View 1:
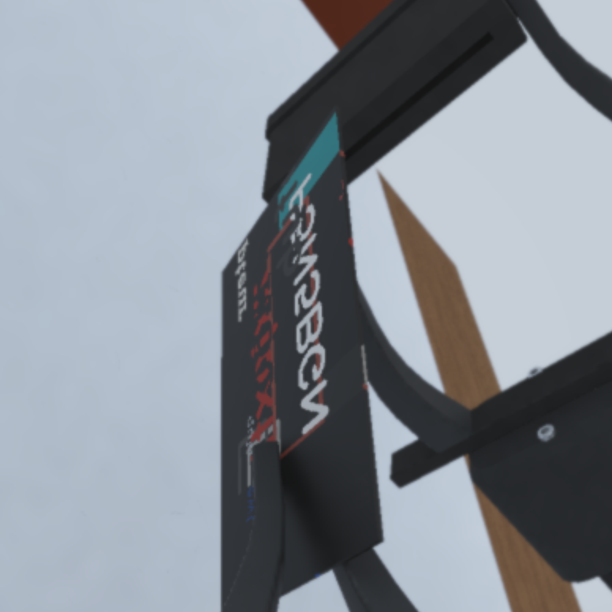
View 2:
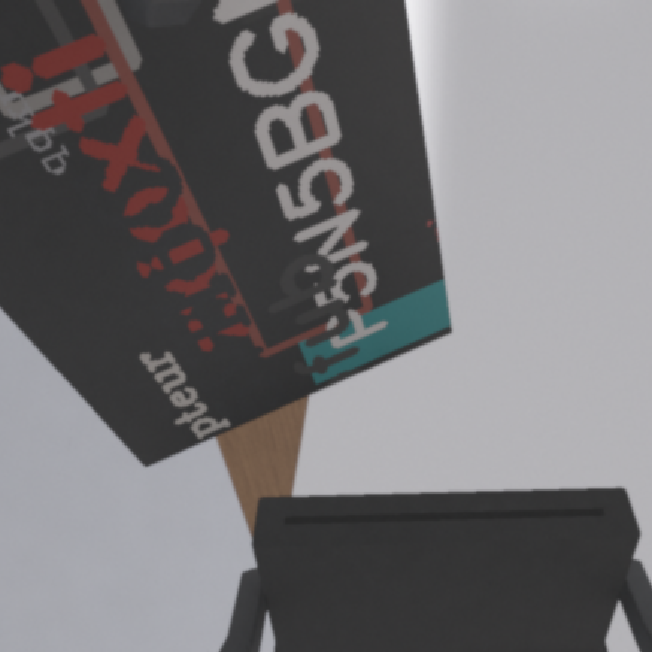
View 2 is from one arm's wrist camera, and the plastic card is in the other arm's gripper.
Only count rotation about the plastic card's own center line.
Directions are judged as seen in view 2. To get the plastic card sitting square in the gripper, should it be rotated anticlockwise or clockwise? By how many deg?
Anticlockwise, 26.0°
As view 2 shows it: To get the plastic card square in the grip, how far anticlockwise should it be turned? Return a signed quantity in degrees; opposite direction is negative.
26.0
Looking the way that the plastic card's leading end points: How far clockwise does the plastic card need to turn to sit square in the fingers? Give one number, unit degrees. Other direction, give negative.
-26.0
